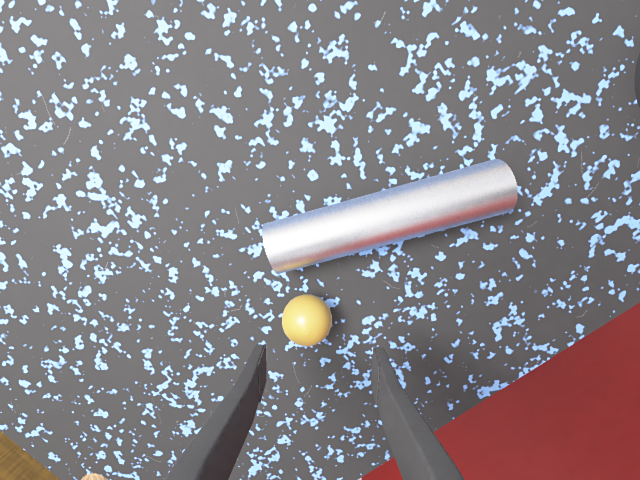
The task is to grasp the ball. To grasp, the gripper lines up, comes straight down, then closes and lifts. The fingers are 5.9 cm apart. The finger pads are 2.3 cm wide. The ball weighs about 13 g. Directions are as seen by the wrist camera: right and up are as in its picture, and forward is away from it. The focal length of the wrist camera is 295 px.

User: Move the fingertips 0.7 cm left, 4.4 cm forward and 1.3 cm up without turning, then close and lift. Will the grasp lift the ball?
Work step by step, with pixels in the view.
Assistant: Open fingertips: [267, 318] and [350, 320]
Their height above the table: 1.5 cm
Way in: clear.
The fingers overlap it by 2.0 cm from their tips.
Width at the pads: 3.4 cm
Once gripped, the pads press on it head-on.
Weight: about 13 g
Center of mass: [307, 319], 0.1 cm horizontally from the middle of where it's gripped
The pads can hold that.
Answer: Yes

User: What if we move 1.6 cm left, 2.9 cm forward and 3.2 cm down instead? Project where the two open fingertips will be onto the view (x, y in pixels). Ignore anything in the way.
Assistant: [250, 393] and [340, 395]

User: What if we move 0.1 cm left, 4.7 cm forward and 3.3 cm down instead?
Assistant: [277, 380] and [359, 382]
